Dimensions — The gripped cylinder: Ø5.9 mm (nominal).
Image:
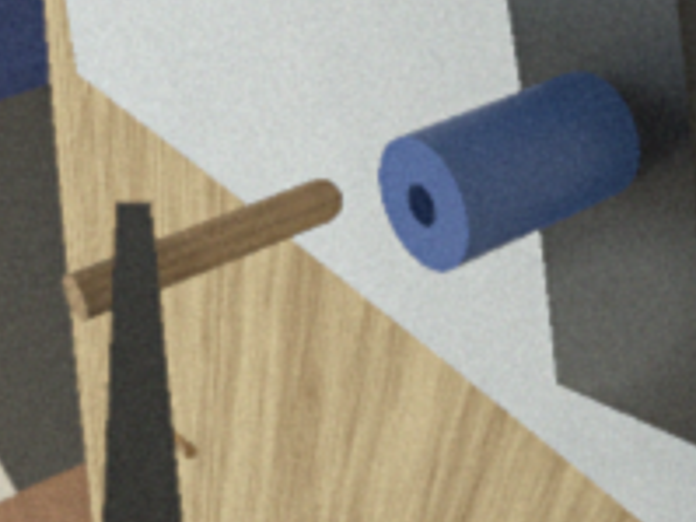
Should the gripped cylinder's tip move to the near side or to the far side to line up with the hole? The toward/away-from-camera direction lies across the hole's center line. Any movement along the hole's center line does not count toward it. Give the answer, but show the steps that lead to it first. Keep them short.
Tip at [338, 194], hole at [421, 205]
Gap along the axis ≈ 13.8 mm
Pushed straight in, it lands at [422, 160]
Its miss has a component of 17.9 px to the near side
Scale that way ≈ 3.99 px/mm
Offset = 17.9 / 3.99 = 4.5 mm
Answer: Far side
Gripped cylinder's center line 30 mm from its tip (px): [132, 275]
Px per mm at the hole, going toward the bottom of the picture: 7.4
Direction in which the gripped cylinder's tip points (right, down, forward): [0.86, -0.35, 0.36]
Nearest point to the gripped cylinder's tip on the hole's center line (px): [339, 239]
